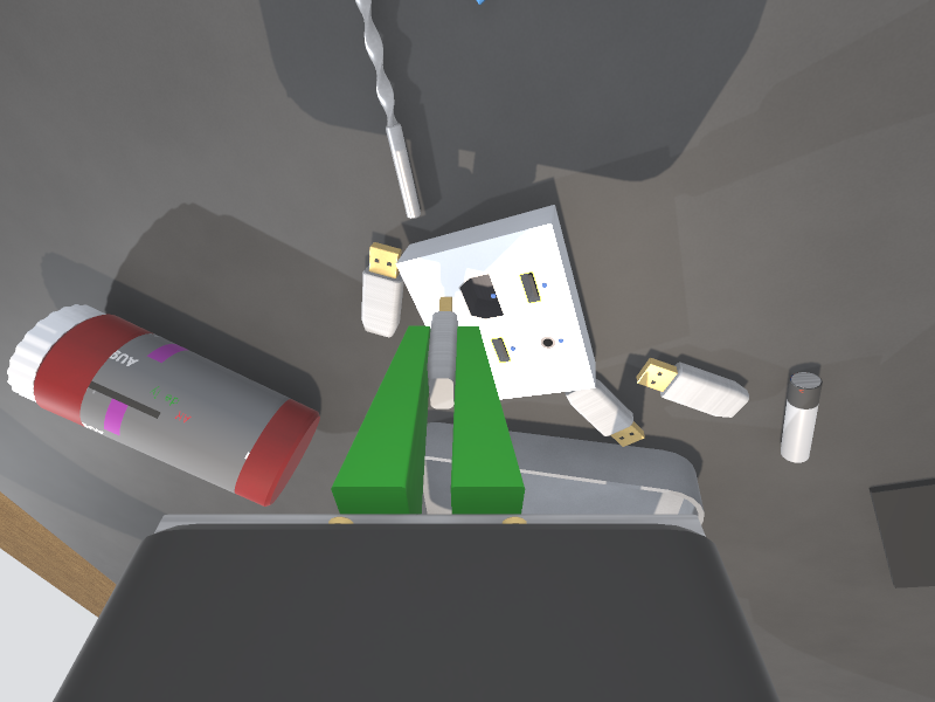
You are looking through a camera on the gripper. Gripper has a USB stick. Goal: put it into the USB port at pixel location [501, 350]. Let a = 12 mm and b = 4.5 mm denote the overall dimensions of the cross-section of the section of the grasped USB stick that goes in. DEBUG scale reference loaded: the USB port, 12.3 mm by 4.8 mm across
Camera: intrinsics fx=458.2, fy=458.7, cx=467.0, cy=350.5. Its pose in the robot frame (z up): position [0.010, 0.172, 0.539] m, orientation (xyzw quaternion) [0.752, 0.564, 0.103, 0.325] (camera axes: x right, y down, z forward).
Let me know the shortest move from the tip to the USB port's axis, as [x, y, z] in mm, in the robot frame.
[29.2, 10.4, 0.0]
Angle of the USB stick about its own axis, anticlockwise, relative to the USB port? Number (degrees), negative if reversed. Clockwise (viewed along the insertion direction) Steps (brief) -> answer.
Across its tip, its midline runs from (440, 309) to (452, 309)
Matched to the USB port, that would run from (441, 311) to (452, 307)
So it's rolled about 21° clockwise
Answer: -21
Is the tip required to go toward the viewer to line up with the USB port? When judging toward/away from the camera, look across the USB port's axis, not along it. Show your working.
Tip at (446, 309), USB port at (501, 350)
Gap along the axis ≈ 9.9 mm
Pushed straight in, it lands at (452, 295)
Its miss has a component of 35.8 px toward the viewer
Scale that way ≈ 2.01 px/mm
Offset = 35.8 / 2.01 = 17.8 mm
Answer: no
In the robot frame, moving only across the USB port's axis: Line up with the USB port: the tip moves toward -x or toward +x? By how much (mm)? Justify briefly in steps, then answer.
Move to the right ≈ 25.4 mm, along [0.58, 0.82, 0.00]
Move away from the viewer ≈ 17.8 mm, along [0.82, -0.58, 0.00]
x: 25.4 × 0.58 + 17.8 × 0.82 = 29.3 mm
Answer: +x, 29.3 mm
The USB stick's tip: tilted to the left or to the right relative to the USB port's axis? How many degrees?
left, 13°
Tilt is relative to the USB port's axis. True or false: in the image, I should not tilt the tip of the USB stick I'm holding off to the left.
True
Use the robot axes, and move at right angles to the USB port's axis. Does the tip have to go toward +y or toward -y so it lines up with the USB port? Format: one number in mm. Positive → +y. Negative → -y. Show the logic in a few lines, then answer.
Move to the right ≈ 25.4 mm, along [0.58, 0.82, 0.00]
Move away from the viewer ≈ 17.8 mm, along [0.82, -0.58, 0.00]
y: 25.4 × 0.82 + 17.8 × -0.58 = 10.5 mm
Answer: 10.5
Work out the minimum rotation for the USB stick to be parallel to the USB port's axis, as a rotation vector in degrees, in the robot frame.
[10, -7, 0]
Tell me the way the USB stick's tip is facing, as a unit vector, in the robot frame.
[-0.13, -0.18, -0.98]
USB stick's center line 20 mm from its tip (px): (444, 344)
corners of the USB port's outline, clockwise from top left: (490, 339), (501, 337), (510, 360), (500, 362)
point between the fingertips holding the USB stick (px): (444, 336)
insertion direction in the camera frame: [0.21, -0.61, 0.77]
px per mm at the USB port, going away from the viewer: 1.9
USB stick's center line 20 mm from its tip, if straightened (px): (432, 340)
